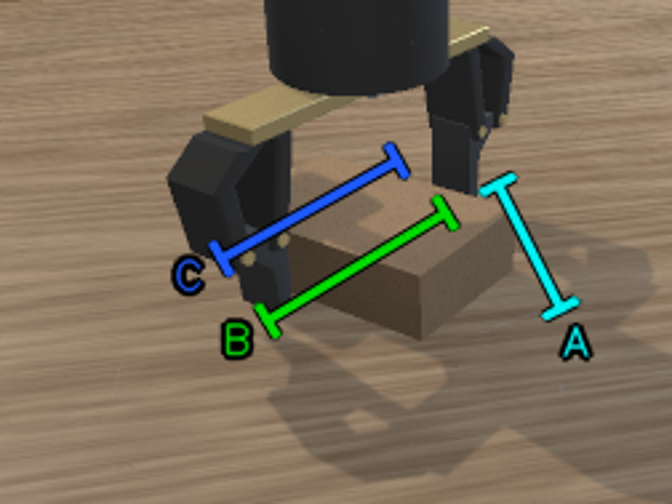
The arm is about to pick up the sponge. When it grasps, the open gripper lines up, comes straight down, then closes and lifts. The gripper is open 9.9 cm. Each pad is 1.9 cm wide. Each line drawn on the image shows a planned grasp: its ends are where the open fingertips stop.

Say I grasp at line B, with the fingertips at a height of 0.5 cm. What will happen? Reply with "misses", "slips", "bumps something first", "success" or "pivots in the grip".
success
